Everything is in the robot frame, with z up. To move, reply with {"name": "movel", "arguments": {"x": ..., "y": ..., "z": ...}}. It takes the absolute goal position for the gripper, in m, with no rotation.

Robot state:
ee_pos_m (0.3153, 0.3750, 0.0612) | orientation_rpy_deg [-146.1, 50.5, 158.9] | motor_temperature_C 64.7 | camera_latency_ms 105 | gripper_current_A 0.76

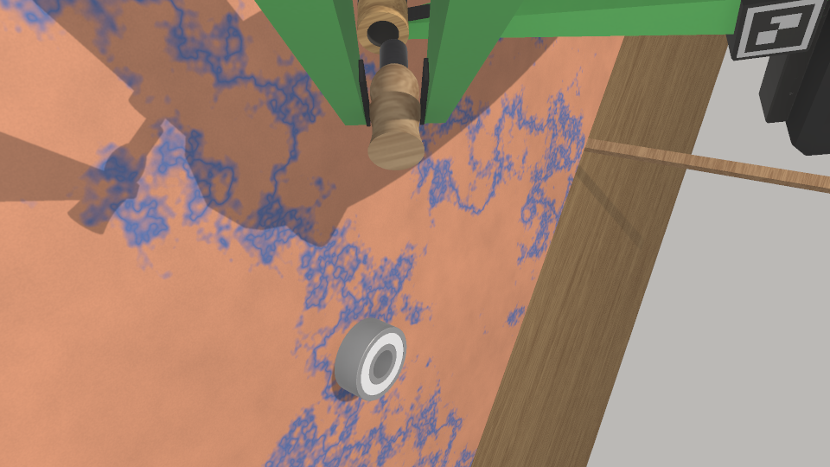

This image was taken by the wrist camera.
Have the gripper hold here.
{"name": "movel", "arguments": {"x": 0.3153, "y": 0.3750, "z": 0.0612}}
